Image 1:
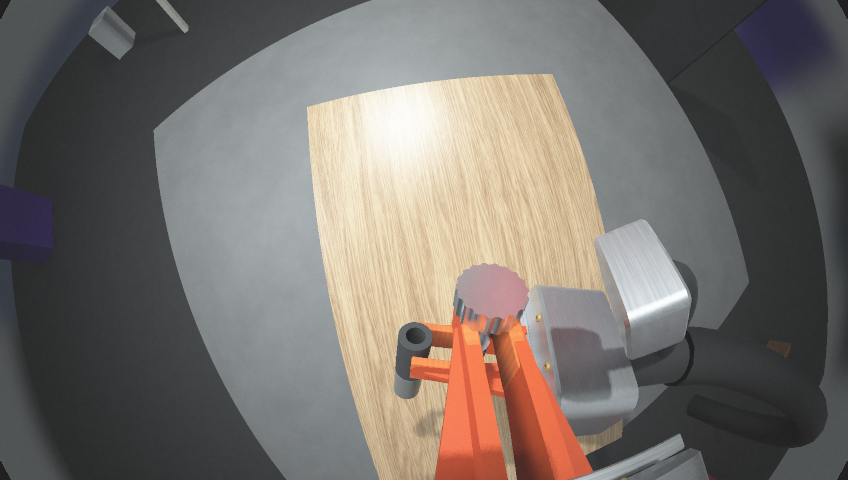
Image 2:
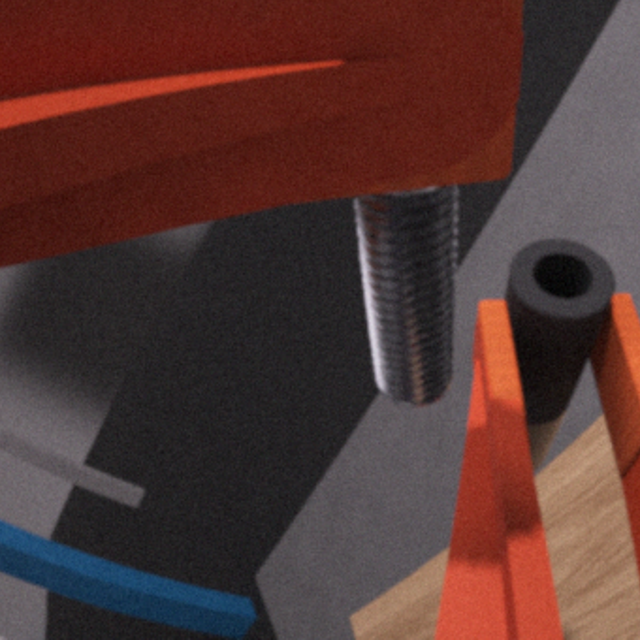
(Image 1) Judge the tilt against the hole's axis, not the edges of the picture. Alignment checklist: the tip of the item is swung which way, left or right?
right
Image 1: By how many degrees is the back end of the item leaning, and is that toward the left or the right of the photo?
4°, toward the left.
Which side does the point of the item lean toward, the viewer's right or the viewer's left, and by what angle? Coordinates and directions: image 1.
The viewer's right, 4°
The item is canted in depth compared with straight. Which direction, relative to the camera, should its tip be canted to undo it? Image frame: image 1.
Toward the camera
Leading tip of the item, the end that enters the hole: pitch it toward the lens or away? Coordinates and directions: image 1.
Toward the lens
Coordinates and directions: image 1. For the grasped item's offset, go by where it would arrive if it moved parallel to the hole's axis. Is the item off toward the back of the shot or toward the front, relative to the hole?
Toward the front
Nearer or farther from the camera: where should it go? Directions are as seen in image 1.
farther
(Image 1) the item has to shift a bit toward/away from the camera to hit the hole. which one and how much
away, 22 mm
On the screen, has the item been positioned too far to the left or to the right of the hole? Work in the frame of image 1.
It has been positioned too far to the right.
